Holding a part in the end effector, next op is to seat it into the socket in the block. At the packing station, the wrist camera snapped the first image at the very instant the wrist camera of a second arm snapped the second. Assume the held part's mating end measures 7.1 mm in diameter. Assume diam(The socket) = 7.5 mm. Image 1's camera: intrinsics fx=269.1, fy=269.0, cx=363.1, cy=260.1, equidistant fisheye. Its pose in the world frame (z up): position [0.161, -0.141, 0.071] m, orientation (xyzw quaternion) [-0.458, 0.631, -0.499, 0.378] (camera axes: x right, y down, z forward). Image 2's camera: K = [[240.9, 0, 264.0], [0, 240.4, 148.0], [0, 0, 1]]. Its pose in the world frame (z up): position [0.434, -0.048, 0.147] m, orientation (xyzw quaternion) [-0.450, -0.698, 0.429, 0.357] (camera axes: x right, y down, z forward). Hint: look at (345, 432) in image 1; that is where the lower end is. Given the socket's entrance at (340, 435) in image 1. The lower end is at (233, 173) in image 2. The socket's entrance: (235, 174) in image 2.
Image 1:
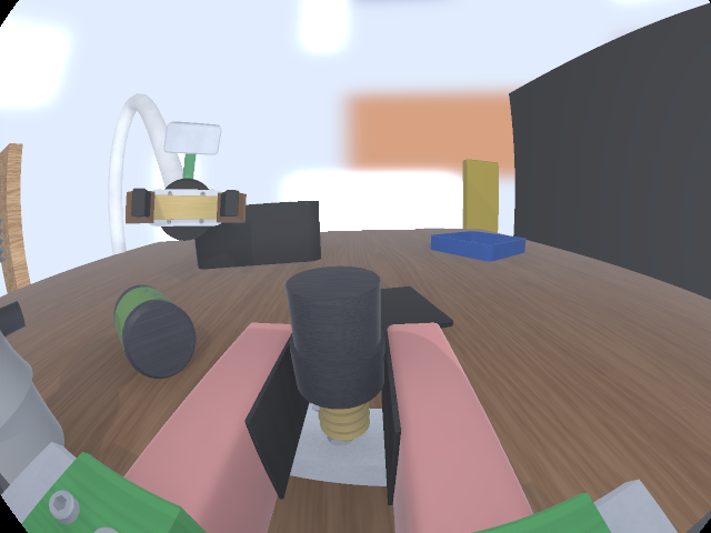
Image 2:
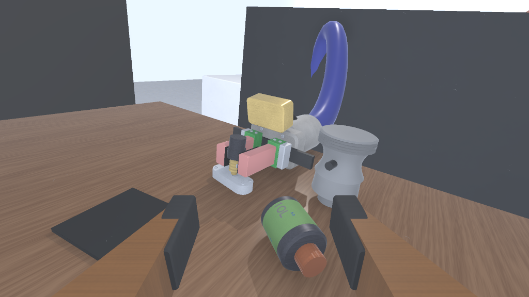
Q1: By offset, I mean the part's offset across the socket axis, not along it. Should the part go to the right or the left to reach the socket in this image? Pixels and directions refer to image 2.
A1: The right
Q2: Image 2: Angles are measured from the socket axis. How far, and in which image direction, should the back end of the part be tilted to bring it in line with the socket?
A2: 2° to the left
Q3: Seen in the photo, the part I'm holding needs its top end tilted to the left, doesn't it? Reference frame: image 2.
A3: Yes
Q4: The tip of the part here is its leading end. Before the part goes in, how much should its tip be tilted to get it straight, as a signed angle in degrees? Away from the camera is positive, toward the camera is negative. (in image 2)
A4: +2°
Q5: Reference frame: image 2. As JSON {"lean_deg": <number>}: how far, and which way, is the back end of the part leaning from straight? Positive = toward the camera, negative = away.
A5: {"lean_deg": -2}
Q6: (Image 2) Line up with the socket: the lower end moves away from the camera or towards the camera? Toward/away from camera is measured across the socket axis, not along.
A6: towards
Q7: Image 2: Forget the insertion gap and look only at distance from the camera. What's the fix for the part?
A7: Move it toward the camera.
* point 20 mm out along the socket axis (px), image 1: (335, 382)
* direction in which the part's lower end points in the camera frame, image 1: [0.02, 0.96, 0.27]
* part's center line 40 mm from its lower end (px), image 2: (237, 140)
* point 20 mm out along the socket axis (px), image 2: (236, 159)
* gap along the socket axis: 1.1 mm
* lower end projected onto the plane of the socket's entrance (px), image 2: (233, 174)
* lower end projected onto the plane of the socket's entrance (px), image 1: (346, 434)
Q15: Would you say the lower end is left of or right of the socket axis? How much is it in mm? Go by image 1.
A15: right, 1.5 mm
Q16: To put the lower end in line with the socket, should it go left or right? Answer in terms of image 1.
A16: left
